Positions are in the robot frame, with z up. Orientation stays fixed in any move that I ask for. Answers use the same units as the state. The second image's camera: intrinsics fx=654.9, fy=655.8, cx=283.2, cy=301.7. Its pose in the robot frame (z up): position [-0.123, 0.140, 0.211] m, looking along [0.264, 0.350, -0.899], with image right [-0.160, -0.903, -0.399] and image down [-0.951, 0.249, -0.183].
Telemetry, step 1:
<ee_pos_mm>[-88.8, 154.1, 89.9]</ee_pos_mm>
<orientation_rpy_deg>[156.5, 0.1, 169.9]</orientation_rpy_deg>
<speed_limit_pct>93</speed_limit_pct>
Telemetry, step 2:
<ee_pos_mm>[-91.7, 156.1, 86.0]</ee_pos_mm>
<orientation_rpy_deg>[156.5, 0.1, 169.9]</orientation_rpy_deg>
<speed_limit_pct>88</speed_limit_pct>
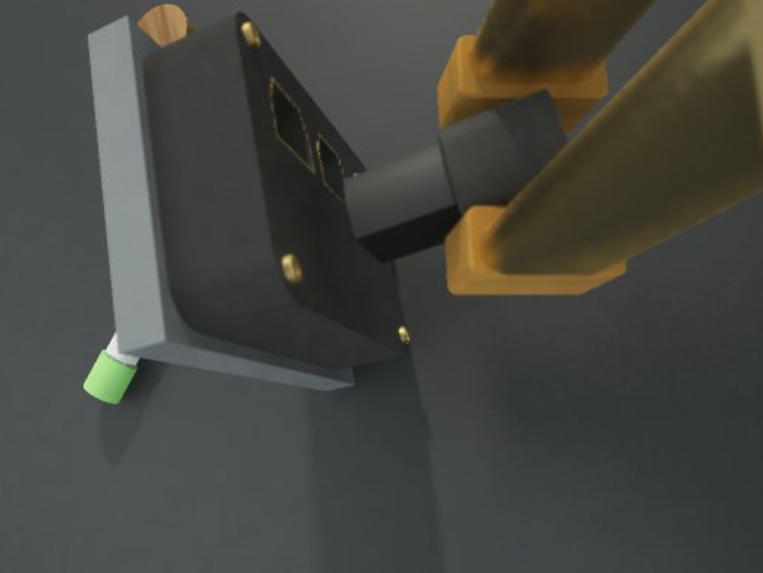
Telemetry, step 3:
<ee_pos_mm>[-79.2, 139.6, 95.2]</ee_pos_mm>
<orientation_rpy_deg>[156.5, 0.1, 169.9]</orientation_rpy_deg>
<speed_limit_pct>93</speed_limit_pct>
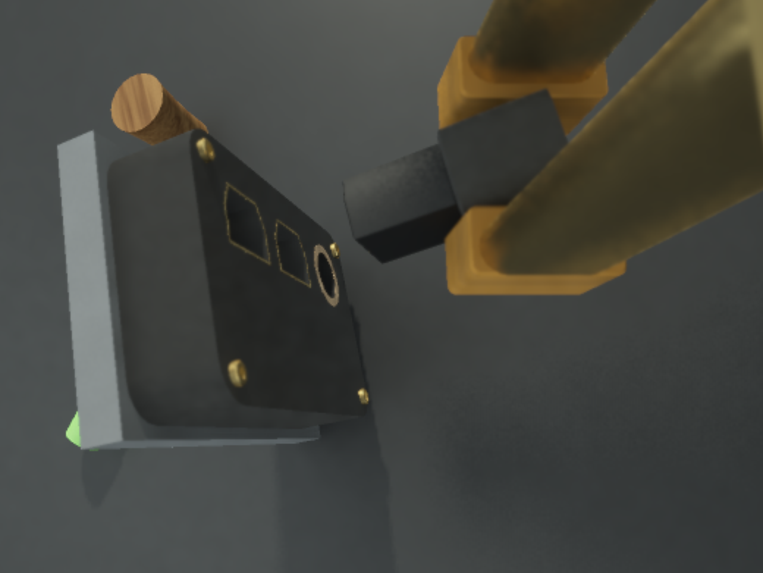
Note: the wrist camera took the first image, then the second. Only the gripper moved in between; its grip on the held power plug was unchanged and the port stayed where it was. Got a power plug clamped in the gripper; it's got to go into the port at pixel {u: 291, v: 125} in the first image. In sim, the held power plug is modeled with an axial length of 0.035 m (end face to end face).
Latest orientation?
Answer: [156.5, 0.1, 169.9]

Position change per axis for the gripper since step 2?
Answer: [12.5, -16.5, 9.2]

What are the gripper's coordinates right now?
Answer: [-79.2, 139.6, 95.2]
